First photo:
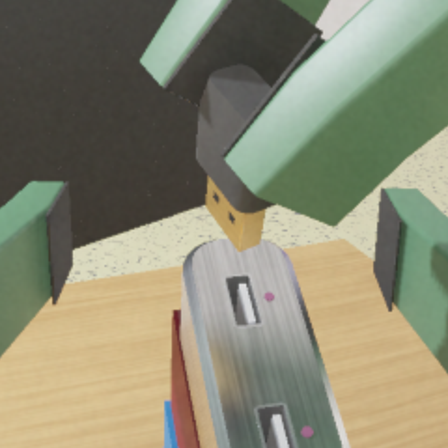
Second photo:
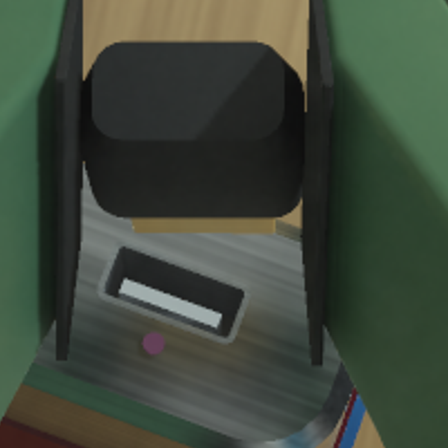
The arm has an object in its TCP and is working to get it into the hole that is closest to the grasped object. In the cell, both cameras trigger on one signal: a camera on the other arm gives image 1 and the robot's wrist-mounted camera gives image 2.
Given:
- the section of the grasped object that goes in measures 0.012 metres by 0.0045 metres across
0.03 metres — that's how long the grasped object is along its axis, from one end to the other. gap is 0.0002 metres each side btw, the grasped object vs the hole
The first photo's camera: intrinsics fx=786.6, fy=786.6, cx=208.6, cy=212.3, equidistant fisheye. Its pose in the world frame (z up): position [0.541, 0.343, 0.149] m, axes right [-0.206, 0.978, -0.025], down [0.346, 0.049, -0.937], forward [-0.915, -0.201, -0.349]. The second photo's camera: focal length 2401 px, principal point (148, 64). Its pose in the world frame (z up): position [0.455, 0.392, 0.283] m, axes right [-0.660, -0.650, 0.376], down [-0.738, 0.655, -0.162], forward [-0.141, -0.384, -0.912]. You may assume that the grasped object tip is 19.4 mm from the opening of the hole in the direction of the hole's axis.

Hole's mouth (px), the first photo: (243, 300)
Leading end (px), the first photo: (232, 225)
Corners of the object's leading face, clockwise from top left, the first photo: (204, 207), (226, 199), (260, 244), (238, 253)
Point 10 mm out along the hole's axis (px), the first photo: (247, 266)
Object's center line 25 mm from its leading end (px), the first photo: (245, 118)
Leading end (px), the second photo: (204, 208)
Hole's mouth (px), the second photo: (173, 292)
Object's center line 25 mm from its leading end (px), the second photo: (190, 112)
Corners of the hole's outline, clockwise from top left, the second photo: (120, 245), (245, 291), (227, 339), (101, 292)
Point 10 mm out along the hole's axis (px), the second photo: (173, 264)
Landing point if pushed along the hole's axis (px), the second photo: (202, 266)
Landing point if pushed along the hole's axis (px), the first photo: (225, 295)

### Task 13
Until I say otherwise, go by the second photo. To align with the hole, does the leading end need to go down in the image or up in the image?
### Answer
Down

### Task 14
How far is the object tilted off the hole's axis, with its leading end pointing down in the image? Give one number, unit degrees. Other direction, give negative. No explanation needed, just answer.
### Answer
1

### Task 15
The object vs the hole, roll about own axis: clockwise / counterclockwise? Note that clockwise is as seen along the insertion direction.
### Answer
Counterclockwise

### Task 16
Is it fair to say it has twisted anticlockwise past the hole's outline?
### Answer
Yes

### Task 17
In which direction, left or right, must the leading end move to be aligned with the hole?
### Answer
Left

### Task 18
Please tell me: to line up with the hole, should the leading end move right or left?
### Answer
Left
